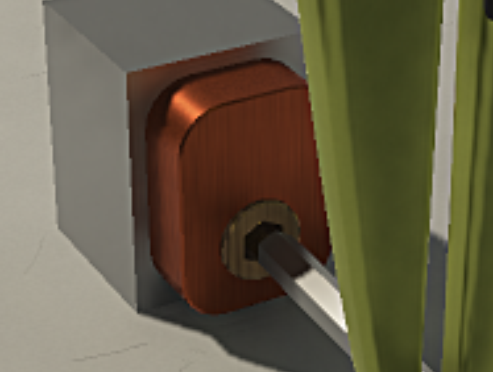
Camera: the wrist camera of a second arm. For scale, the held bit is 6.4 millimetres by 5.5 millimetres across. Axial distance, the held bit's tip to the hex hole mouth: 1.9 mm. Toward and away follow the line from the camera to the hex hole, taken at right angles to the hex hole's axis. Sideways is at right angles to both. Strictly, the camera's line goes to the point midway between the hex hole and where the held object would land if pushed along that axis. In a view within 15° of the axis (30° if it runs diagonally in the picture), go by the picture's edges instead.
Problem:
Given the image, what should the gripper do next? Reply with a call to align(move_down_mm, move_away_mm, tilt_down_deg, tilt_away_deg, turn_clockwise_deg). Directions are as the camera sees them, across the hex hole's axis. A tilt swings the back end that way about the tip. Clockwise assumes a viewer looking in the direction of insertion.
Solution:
align(0.4, -0.6, -1, 1, -1)
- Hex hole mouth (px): (263, 242)
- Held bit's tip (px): (273, 248)
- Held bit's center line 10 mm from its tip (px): (305, 279)
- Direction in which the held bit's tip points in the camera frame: [-0.52, -0.40, 0.76]
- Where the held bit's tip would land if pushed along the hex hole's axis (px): (267, 242)
